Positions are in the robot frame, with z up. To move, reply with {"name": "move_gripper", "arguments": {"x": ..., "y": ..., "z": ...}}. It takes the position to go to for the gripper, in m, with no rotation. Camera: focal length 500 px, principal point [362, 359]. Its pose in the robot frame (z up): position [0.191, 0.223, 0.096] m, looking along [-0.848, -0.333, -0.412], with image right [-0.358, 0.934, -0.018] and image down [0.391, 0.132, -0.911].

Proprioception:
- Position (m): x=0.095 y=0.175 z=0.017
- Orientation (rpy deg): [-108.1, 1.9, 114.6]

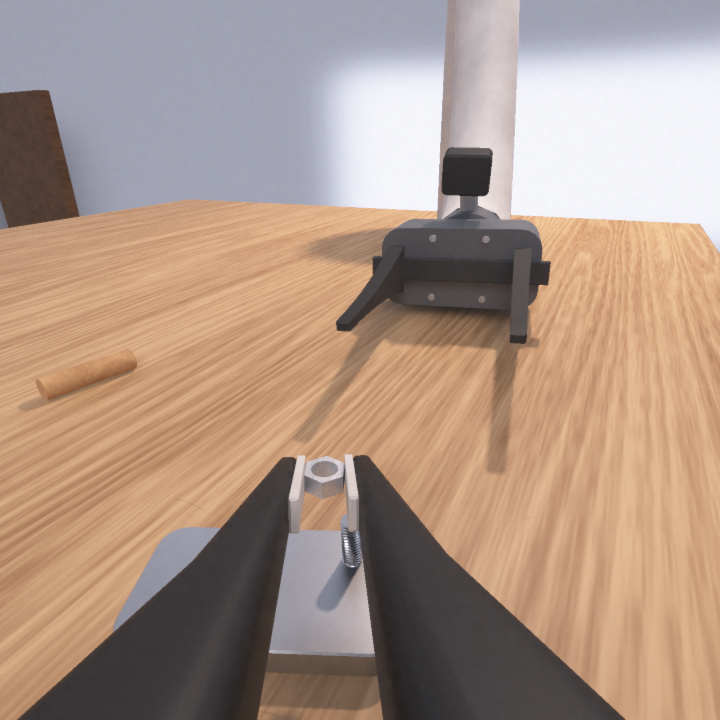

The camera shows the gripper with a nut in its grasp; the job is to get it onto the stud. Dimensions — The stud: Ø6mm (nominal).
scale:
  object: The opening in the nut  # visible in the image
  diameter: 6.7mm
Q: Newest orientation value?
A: [-108.1, 1.9, 114.6]

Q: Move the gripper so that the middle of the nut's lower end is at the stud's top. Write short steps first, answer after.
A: Now at x=0.095 y=0.175 z=0.017
Move by x=-0.008 y=0.004 z=-0.016
x: 0.095 - 0.008 = 0.087
y: 0.175 + 0.004 = 0.179
z: 0.017 - 0.016 = 0.001
Final answer: {"name": "move_gripper", "arguments": {"x": 0.087, "y": 0.179, "z": 0.001}}

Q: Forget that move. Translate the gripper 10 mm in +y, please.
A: {"name": "move_gripper", "arguments": {"x": 0.095, "y": 0.185, "z": 0.017}}
